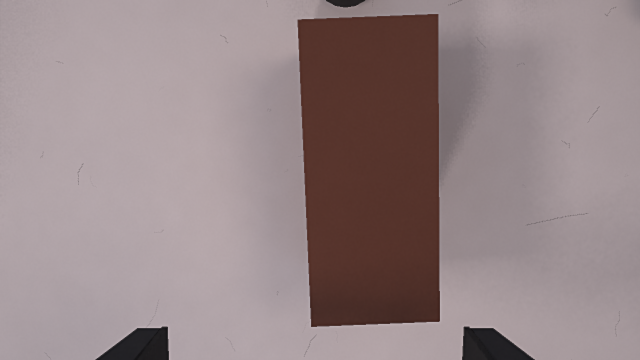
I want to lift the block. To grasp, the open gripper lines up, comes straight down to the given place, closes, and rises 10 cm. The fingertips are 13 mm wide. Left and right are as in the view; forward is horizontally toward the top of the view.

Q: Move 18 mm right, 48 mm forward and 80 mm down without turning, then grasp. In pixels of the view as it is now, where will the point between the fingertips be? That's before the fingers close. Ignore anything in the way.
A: (354, 164)

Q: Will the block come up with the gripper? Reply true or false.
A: true

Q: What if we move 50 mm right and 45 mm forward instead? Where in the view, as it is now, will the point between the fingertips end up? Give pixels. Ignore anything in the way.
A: (488, 197)
